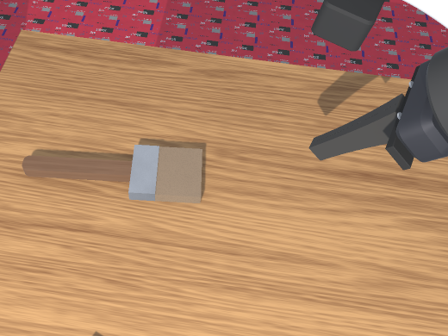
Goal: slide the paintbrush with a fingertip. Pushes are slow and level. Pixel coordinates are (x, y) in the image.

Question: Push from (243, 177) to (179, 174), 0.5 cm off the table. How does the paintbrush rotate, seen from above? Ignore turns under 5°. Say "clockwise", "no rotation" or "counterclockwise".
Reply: no rotation
